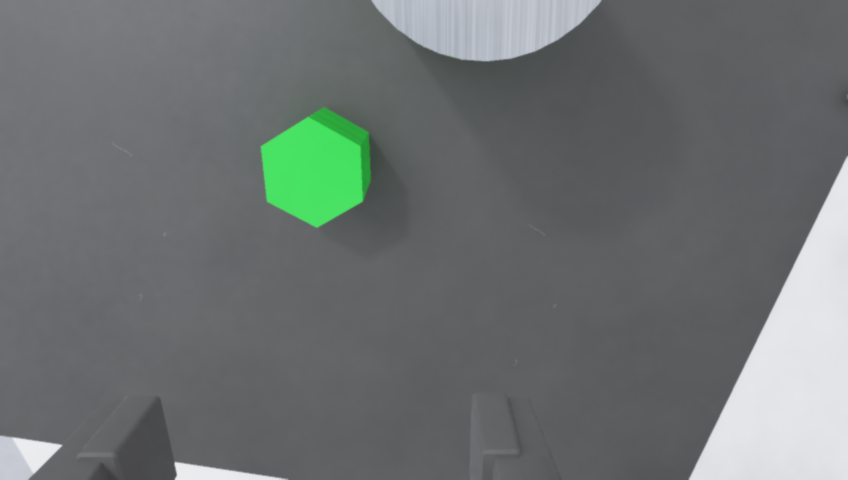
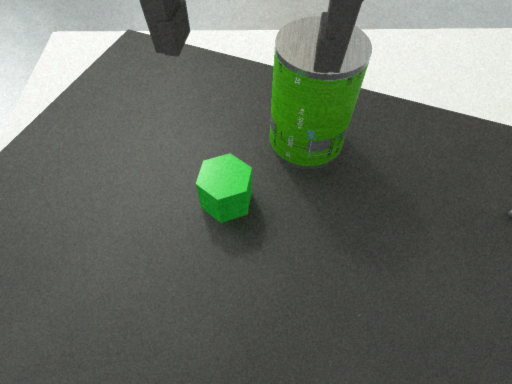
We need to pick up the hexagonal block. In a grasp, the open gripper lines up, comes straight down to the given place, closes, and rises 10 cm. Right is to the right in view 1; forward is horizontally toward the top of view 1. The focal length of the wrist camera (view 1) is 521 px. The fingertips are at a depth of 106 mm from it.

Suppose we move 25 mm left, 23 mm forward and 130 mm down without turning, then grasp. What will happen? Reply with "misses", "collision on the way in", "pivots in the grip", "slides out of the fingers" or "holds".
misses
